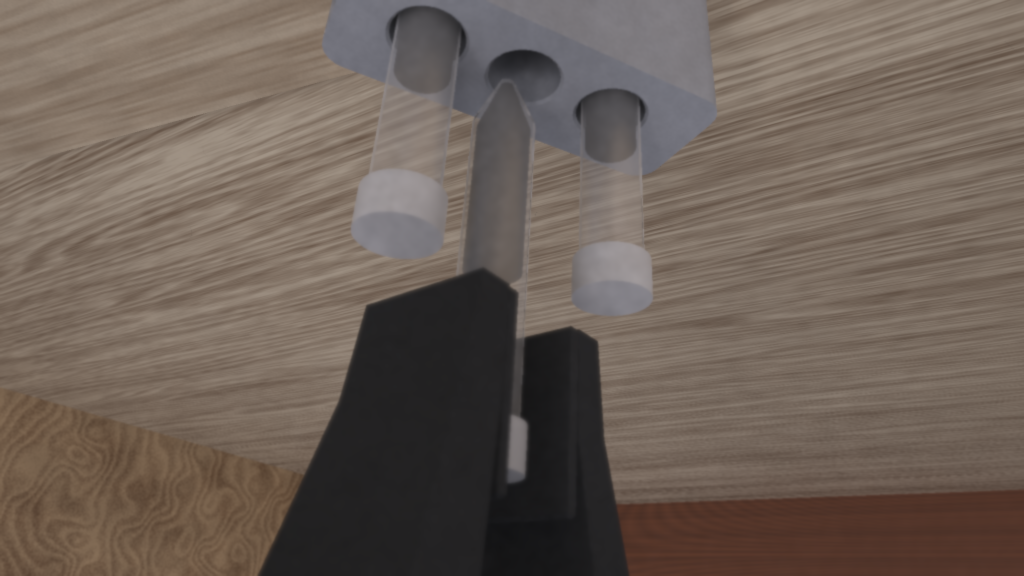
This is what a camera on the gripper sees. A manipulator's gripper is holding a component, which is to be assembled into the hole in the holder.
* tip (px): (507, 83)
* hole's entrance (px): (524, 79)
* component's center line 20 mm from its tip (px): (500, 169)
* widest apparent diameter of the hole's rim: 73 px
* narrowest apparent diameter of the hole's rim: 52 px
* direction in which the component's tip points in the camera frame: [0.06, -0.89, 0.45]
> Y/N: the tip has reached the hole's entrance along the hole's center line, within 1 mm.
yes
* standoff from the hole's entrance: 0.2 mm
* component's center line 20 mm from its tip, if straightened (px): (500, 169)
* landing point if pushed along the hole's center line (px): (507, 83)
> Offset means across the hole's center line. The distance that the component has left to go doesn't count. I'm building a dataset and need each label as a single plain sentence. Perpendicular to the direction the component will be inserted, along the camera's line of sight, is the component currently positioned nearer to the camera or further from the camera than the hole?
It is positioned further from the camera.
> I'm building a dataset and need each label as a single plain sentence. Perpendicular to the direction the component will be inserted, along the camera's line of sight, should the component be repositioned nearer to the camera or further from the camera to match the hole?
It should be repositioned nearer to the camera.
